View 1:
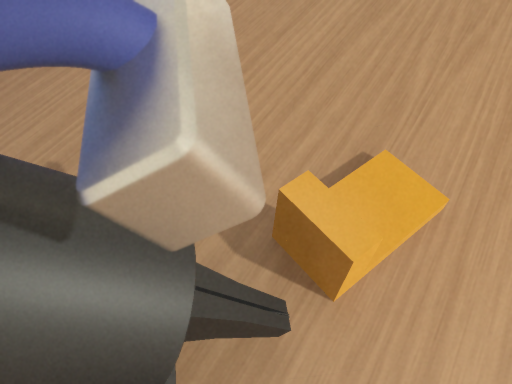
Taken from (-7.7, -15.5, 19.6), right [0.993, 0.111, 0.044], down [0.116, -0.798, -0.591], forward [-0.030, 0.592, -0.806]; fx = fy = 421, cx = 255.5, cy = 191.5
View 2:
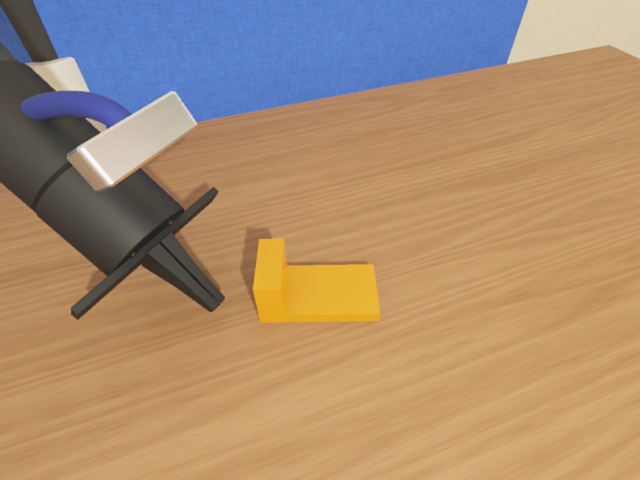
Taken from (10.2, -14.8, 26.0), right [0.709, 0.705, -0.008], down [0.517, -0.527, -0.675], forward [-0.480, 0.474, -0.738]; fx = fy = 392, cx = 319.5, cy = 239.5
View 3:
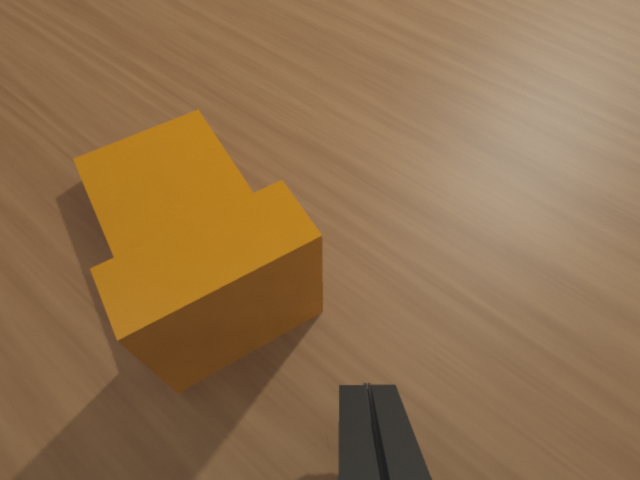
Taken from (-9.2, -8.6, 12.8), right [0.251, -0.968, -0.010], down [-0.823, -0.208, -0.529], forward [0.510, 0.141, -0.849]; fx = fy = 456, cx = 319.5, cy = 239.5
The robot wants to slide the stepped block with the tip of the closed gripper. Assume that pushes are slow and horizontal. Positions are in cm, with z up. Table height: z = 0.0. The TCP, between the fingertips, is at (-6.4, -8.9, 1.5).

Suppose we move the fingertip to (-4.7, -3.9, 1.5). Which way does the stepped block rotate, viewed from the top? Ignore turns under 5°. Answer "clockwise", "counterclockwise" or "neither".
clockwise

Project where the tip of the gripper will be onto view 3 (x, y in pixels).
(198, 287)

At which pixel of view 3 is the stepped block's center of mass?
(200, 248)

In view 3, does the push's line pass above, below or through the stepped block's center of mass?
Below it
